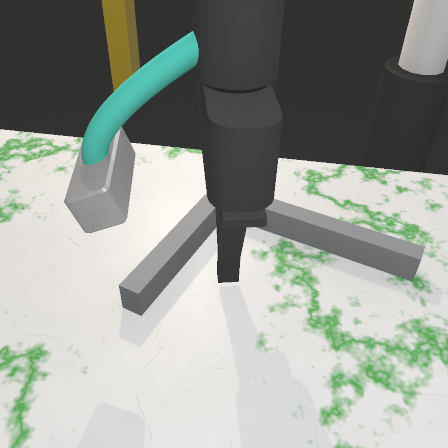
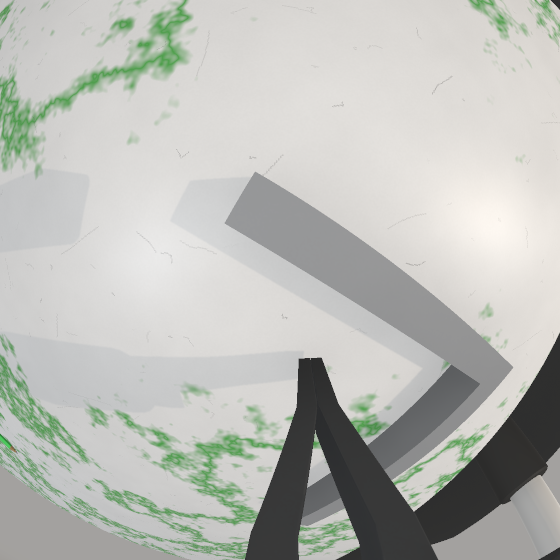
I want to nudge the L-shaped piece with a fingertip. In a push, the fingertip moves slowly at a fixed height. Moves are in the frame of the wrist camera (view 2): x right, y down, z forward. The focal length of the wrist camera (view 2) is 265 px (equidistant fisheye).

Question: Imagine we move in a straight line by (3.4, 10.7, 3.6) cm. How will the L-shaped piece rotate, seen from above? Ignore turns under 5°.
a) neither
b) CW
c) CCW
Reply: c

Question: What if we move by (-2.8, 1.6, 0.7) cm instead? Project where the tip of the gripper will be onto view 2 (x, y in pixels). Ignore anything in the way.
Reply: (243, 400)

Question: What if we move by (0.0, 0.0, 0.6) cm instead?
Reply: (308, 368)
